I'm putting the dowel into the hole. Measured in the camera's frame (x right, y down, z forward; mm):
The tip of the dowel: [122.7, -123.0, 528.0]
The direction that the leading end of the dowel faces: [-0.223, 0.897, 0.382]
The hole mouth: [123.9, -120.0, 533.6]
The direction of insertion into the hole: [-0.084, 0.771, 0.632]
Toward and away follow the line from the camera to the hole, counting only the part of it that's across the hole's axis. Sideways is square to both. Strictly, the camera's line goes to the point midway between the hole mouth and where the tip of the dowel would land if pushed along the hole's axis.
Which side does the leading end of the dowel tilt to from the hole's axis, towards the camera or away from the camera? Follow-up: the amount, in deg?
Towards, 18 degrees
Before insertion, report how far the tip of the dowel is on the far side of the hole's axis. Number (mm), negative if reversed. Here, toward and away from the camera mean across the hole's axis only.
-2.8
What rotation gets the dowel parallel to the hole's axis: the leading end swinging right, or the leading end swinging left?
Right
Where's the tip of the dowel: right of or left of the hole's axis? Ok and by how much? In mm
Left, 0.9 mm
